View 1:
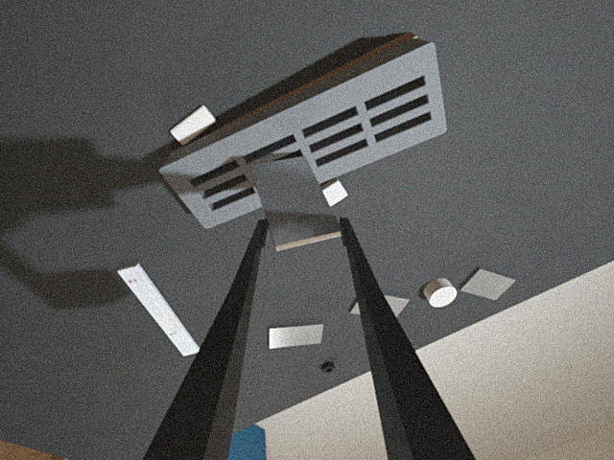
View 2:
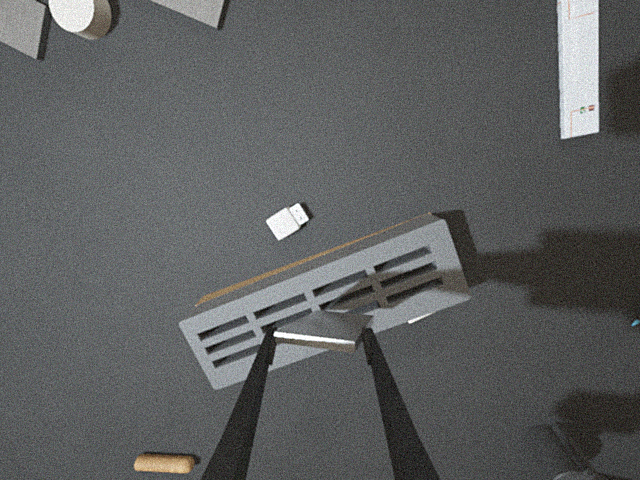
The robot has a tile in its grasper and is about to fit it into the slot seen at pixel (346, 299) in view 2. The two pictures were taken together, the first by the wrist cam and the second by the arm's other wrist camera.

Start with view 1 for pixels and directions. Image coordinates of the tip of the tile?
[278, 163]
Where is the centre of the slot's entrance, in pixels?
[276, 163]
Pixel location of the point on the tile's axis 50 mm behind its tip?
[300, 218]
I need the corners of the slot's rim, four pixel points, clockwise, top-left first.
[251, 170], [300, 149], [303, 156], [255, 177]
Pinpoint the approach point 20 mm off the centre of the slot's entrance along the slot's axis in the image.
[276, 176]
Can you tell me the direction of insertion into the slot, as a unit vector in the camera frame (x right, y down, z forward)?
[-0.06, -0.60, 0.80]
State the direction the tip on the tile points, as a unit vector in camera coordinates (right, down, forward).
[-0.31, -0.76, 0.58]
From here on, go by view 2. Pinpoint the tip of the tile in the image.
[344, 316]
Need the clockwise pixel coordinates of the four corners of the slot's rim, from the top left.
[318, 305], [371, 285], [374, 292], [322, 312]
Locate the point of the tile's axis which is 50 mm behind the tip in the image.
[323, 333]
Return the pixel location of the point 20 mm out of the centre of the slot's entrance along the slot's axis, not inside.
[347, 311]
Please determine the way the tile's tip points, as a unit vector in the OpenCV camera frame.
[0.29, 0.06, 0.96]
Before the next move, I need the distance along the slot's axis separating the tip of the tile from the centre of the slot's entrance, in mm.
13.4 mm
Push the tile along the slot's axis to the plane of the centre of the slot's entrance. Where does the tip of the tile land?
[343, 307]
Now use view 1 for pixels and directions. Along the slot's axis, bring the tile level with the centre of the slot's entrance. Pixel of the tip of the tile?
[278, 155]
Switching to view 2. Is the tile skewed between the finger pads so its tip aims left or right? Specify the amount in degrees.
right, 16.7°
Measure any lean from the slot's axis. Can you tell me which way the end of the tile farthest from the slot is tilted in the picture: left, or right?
Left
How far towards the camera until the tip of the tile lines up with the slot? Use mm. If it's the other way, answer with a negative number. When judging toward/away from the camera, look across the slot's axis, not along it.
6.1
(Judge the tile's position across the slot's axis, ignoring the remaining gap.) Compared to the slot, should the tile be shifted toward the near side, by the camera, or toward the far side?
Toward the near side, 6.1 mm.
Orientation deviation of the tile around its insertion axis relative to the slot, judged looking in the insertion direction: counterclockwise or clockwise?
clockwise
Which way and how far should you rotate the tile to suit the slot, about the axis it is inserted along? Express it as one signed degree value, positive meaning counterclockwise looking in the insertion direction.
+22.7°
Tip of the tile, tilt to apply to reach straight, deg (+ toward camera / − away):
16.9°
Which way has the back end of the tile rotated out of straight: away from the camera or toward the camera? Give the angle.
Toward the camera, 16.9°
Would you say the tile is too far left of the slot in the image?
Yes
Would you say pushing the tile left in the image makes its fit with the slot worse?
Yes
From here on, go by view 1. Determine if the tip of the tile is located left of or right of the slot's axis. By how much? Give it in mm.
right, 1.0 mm
